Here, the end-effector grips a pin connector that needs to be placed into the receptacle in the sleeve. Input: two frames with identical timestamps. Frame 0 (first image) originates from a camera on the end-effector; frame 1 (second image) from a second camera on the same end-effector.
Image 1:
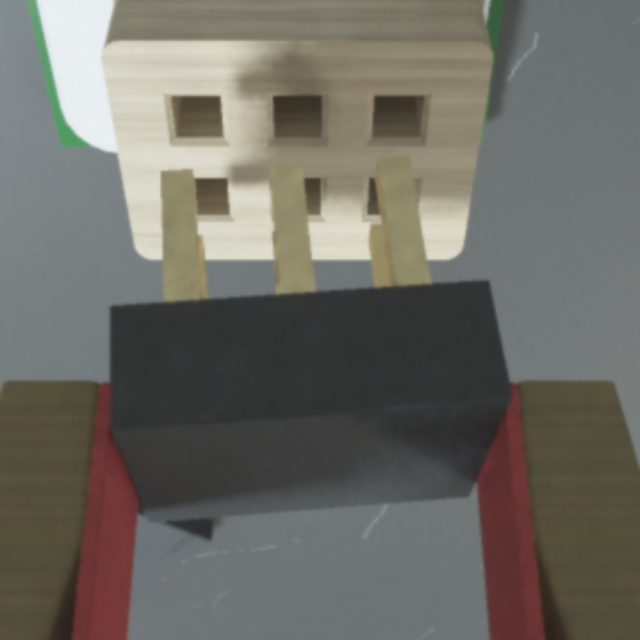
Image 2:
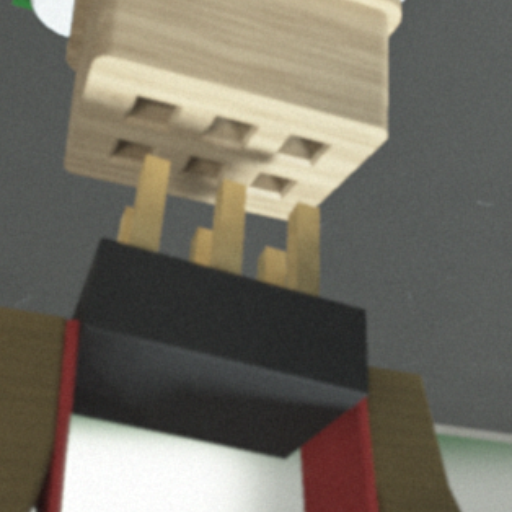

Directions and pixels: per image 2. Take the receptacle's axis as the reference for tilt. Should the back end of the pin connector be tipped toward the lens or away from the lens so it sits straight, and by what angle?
Away from the lens, 14°
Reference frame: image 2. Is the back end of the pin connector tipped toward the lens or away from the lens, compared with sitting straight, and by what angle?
Toward the lens, 14°
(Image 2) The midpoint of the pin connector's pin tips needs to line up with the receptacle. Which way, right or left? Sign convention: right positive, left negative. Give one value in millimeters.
-1.0
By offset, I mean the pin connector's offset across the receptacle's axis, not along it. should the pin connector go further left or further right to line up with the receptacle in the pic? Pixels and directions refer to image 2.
further left
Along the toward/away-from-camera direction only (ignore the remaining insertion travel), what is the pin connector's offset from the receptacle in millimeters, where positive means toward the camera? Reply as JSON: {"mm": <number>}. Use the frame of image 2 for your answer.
{"mm": -1.3}
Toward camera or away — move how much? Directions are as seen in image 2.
1.3 mm toward the camera.
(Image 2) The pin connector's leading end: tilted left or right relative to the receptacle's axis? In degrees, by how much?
right, 1 deg
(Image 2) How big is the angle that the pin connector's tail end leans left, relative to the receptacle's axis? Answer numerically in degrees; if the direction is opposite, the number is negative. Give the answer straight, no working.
1
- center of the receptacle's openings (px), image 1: [298, 161]
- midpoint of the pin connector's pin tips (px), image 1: [286, 207]
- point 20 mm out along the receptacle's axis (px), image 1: [296, 271]
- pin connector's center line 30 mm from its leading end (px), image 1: [308, 437]
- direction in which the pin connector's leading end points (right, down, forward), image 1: [-0.09, -0.90, 0.43]
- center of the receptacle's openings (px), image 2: [215, 153]
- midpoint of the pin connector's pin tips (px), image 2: [217, 213]
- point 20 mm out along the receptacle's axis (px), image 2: [207, 269]
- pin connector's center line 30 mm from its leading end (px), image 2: [202, 381]
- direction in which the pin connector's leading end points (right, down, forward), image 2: [0.08, -0.87, 0.48]
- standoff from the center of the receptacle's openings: 10.0 mm
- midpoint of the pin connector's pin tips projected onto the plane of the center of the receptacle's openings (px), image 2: [221, 157]
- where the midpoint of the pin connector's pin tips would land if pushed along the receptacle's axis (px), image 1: [287, 155]
